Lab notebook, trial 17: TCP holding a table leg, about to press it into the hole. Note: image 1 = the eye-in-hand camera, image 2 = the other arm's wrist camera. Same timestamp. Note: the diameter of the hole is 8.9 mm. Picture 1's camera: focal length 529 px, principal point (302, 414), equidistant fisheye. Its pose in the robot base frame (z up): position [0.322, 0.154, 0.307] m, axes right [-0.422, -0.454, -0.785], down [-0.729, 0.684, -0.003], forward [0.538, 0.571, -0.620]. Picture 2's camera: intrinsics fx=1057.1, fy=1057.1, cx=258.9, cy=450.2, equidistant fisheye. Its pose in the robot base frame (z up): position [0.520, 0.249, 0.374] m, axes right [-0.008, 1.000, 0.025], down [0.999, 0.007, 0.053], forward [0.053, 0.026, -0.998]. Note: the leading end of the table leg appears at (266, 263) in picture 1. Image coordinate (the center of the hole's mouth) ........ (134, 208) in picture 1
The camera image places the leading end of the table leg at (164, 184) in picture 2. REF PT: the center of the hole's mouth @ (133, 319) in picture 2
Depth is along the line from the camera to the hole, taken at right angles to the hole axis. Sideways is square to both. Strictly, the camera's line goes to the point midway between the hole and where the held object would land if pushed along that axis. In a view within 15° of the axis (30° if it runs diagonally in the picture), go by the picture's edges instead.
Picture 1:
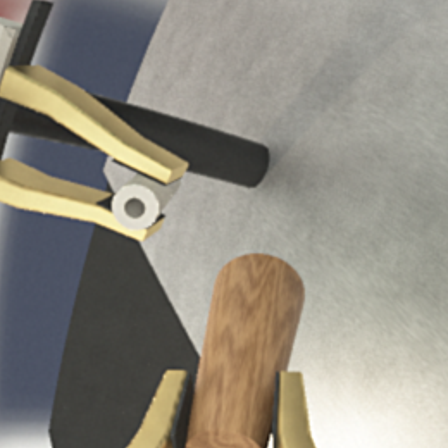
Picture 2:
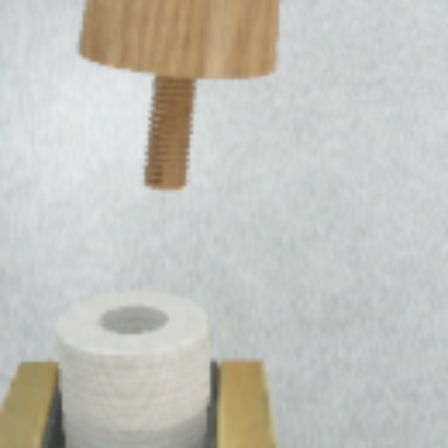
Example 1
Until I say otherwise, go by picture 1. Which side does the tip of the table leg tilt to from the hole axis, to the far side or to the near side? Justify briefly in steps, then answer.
If it were straight, the table leg would be seen about 24° from end-on
It's seen about 29° from end-on
Its tail end leans 29 - 24 = 5° to the far side, so its tip points to the near side
Answer: near side
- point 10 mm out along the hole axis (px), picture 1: (127, 216)
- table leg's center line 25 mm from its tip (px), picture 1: (258, 296)
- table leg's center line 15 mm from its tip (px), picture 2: (172, 102)
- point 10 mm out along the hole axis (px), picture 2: (130, 244)
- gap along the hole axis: 0.5 mm
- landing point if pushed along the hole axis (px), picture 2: (164, 187)
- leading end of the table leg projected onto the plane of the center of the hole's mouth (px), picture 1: (266, 263)

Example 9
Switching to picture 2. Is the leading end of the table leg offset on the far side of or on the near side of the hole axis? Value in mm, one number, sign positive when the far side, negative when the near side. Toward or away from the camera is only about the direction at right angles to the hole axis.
57.3

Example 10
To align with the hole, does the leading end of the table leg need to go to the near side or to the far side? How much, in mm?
57.3 mm to the near side
